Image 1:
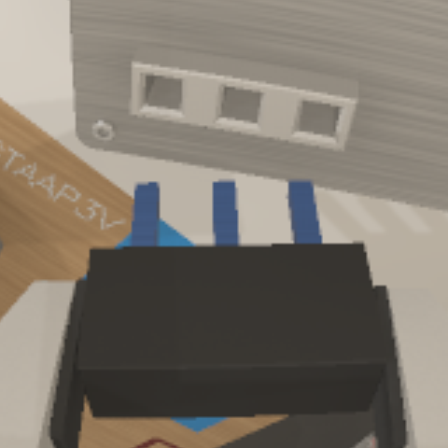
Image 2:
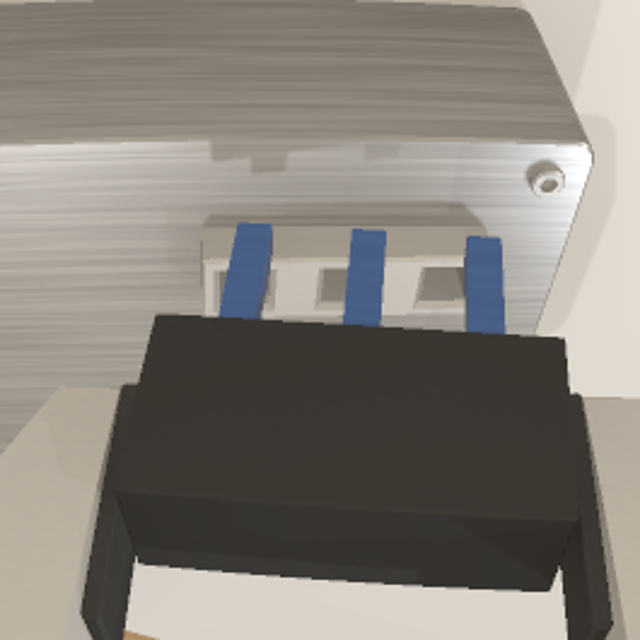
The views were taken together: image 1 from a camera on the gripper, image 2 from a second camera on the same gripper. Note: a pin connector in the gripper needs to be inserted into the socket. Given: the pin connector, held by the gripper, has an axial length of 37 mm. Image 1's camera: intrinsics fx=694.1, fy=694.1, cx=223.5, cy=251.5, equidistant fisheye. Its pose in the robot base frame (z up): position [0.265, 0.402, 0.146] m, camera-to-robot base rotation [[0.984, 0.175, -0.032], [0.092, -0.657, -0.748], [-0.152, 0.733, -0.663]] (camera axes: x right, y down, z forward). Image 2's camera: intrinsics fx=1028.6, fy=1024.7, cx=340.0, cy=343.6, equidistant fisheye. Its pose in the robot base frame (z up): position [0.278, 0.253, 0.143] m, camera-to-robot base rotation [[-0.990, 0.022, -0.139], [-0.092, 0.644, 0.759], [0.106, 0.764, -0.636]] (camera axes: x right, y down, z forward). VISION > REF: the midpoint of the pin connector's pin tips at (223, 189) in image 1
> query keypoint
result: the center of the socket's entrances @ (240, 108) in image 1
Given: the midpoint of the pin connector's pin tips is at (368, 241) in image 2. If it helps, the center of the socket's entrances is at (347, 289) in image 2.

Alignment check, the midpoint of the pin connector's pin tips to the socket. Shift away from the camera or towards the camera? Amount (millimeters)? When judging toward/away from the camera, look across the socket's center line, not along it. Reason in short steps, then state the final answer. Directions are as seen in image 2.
Image 2: leading end at (368, 241), socket at (347, 289)
Image 1: leading end at (223, 189), socket at (240, 108)
Let g be the gap along the axis, d the offset away from image 2's camera, and s the offset to the right in image 2
s ≈ 3.2 mm
In image 2 it looks -4.7 mm out along the axis: 0.74 g + 0.67 d - 0.01 s = -4.7
In image 1 it looks 13.1 mm out along the axis: 0.6 g - 0.77 d + 0.23 s = 13.1
Solving: g = 4.8 mm, d = -12.3 mm
So: 12.3 mm away
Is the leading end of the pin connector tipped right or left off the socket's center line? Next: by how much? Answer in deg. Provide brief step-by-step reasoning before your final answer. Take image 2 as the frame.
Leading end at (368, 241)
30 mm back along its center line: (348, 481)
If it were straight, that would be at (411, 483)
The difference has a component of 61.6 px left
At about 11.53 px/mm, that's 61.6 / 11.53 = 5.3 mm
Its tail end leans asin(5.3 / 30) = 10° that way, so its leading end points right
So: 10° right
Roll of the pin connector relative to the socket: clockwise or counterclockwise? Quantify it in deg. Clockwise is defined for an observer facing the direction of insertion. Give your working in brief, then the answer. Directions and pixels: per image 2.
Across its leading end, its midline runs from (239, 235) to (499, 250)
Matched to the socket, that would run from (238, 226) to (497, 258)
So it's rolled about 5° counterclockwise
So: 5° counterclockwise
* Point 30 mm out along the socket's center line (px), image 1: (206, 254)
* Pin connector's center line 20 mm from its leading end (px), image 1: (228, 289)
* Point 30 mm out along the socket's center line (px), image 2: (380, 509)
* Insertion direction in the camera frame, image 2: [-0.11, -0.76, 0.64]
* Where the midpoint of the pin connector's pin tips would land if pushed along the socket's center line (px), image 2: (363, 210)
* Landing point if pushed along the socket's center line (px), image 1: (228, 169)
